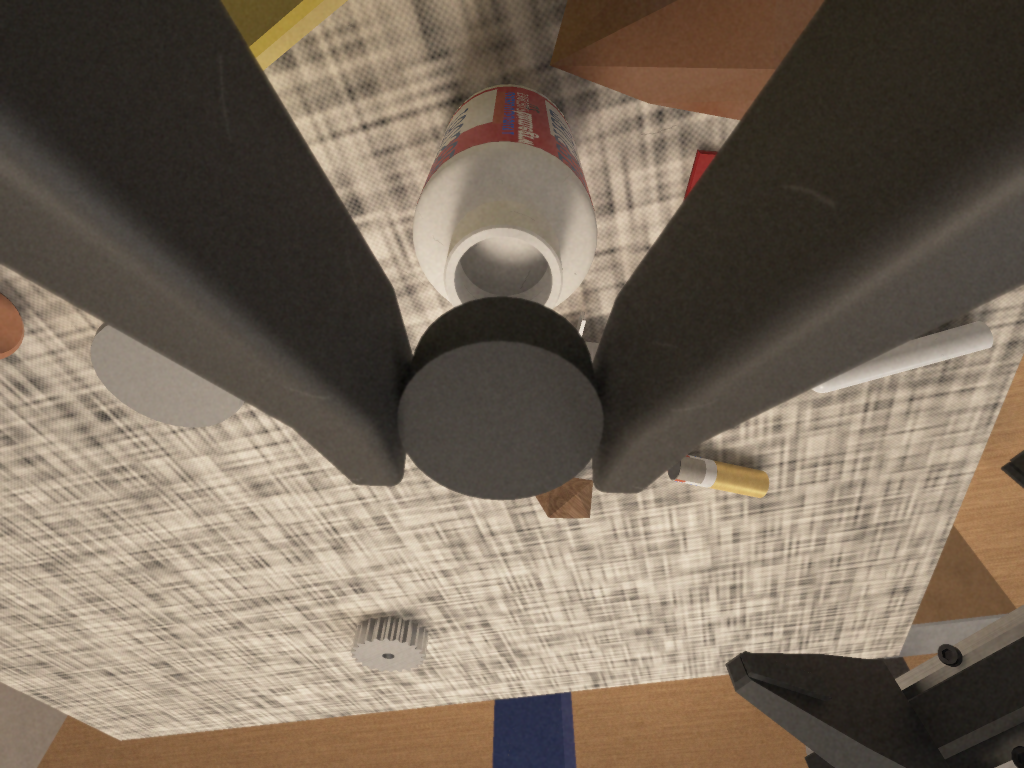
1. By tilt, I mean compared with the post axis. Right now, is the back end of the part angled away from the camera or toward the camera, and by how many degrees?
Toward the camera, 4 degrees
